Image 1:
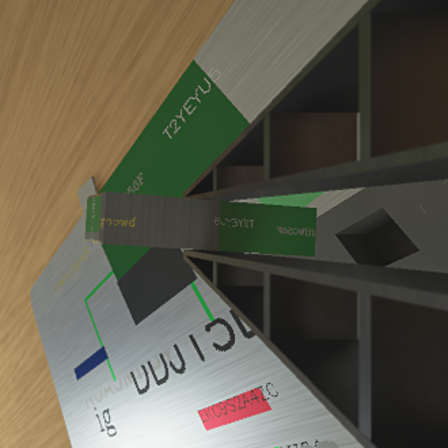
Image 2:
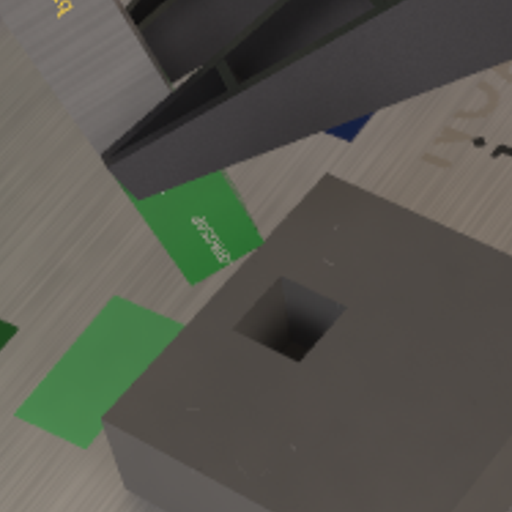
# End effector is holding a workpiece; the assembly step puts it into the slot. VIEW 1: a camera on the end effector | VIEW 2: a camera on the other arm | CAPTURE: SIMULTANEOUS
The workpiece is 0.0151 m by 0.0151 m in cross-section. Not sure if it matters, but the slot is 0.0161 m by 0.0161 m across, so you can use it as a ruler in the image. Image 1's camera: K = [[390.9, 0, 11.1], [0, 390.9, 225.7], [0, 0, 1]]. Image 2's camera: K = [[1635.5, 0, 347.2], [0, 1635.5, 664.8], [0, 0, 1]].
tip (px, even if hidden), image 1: (297, 232)
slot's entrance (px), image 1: (373, 241)
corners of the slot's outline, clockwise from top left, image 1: (334, 234), (382, 207), (419, 250), (365, 275)
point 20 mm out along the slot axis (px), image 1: (337, 242)
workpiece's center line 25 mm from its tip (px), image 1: (227, 227)
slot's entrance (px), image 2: (289, 318)
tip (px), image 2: (217, 241)
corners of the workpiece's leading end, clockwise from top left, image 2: (175, 237), (237, 200), (260, 245), (197, 283)
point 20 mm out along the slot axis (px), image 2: (276, 244)
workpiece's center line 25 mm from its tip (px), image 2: (154, 146)
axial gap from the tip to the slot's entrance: 22.3 mm
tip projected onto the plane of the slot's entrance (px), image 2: (235, 324)
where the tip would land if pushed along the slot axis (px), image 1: (338, 232)
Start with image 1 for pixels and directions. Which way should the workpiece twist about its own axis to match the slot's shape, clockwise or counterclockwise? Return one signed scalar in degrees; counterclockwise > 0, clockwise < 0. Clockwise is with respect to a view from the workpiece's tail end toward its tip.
34
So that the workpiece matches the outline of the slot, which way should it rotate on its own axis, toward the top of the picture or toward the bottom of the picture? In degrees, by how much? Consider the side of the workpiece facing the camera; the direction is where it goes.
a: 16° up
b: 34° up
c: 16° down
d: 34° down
b
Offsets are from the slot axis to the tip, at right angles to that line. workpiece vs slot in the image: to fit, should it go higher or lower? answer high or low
low
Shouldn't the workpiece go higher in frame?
No
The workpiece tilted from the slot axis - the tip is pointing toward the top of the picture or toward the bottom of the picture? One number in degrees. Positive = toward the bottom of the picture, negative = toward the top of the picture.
4
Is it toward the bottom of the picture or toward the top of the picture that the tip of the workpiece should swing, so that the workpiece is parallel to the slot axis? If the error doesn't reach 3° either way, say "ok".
up
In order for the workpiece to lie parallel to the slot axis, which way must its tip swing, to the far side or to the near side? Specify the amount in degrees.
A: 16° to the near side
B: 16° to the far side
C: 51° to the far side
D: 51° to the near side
B
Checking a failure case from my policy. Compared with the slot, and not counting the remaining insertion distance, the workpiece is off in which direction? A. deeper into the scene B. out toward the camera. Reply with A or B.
A
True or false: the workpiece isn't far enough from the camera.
False
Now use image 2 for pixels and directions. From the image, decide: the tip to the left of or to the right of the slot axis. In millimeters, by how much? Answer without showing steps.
left, 10.5 mm
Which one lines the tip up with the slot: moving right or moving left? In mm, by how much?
right, 10.5 mm
